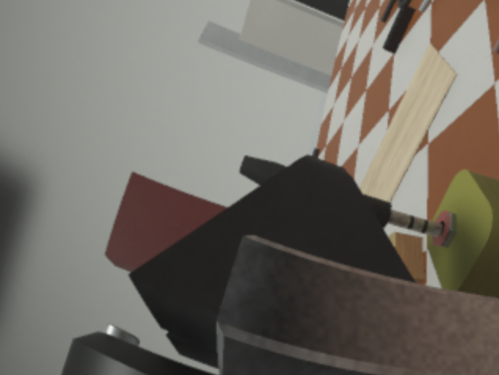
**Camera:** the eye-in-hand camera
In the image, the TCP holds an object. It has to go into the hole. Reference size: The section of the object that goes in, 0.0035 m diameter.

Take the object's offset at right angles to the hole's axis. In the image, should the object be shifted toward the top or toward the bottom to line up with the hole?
Toward the top
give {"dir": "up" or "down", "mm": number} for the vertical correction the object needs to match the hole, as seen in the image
{"dir": "up", "mm": 0.6}
